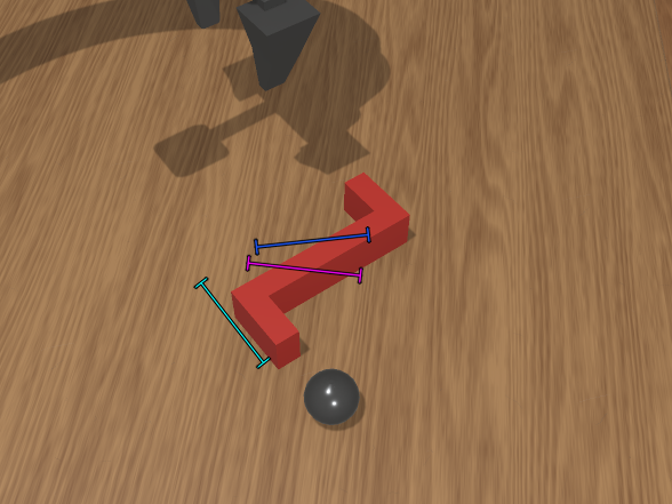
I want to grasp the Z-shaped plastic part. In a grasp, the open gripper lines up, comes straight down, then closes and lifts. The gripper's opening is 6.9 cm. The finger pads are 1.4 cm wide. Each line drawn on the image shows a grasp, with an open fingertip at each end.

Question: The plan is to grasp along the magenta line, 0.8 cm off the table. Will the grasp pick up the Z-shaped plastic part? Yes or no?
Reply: Yes
